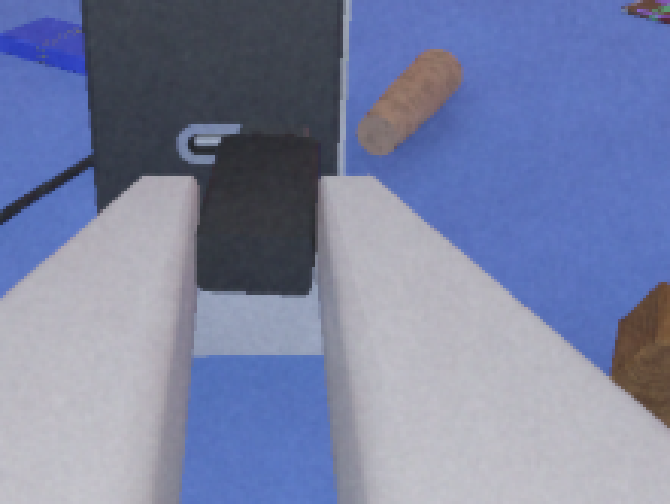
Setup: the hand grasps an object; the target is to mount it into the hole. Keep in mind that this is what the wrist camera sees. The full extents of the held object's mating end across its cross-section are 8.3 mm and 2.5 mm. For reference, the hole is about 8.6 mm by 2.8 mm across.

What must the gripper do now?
Swing the object's back end 5 degrees to the right, pivoting on its tip. Shift the object 6 mm to the left and 4 mm away from the viewer. Then push it straight in.

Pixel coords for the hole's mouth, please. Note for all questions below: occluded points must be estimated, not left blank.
(223, 144)

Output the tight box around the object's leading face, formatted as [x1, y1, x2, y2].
[238, 121, 311, 143]

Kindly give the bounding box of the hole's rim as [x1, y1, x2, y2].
[187, 133, 260, 155]

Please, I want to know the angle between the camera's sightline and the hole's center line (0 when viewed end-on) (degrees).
25 degrees

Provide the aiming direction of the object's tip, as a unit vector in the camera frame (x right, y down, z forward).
[0.07, -0.45, 0.89]

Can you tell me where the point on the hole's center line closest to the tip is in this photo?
(222, 160)

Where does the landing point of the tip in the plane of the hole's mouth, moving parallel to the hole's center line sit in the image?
(274, 117)
